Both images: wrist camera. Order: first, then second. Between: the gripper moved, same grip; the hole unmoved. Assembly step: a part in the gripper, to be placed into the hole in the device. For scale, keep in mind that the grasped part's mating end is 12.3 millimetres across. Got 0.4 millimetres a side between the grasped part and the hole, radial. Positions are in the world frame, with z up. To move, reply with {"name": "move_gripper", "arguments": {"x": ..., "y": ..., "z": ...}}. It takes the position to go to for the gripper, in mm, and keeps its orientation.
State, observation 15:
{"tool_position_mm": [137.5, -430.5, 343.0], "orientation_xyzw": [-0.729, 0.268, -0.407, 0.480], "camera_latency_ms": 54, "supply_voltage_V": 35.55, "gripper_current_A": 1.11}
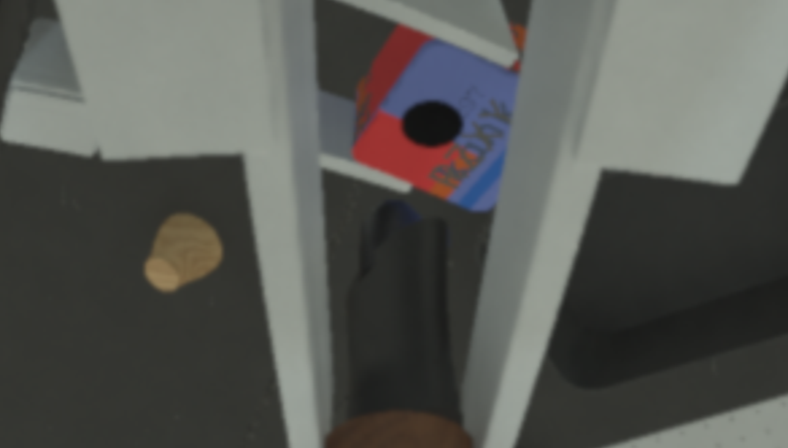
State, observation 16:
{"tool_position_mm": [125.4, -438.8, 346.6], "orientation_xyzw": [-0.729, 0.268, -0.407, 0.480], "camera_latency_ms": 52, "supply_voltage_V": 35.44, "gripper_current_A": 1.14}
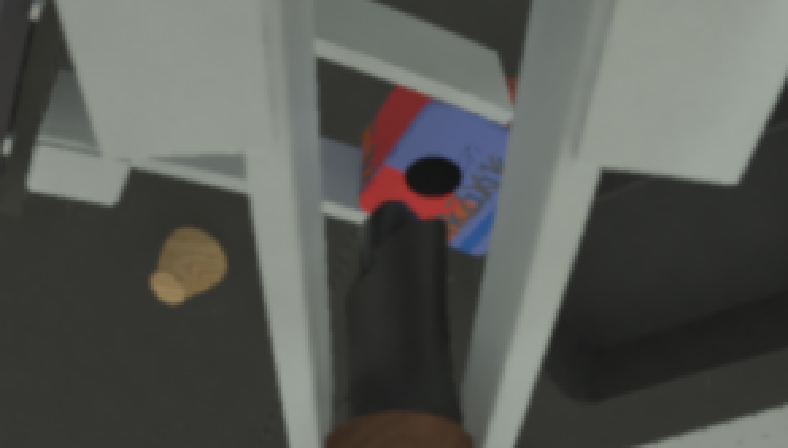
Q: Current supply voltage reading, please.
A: 35.44 V
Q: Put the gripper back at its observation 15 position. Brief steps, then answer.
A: Now at [125.4, -438.8, 346.6]
Move by [12.1, 8.3, -3.6]
x: 125.4 + 12.1 = 137.5
y: -438.8 + 8.3 = -430.5
z: 346.6 - 3.6 = 343.0
Answer: {"name": "move_gripper", "arguments": {"x": 137.5, "y": -430.5, "z": 343.0}}
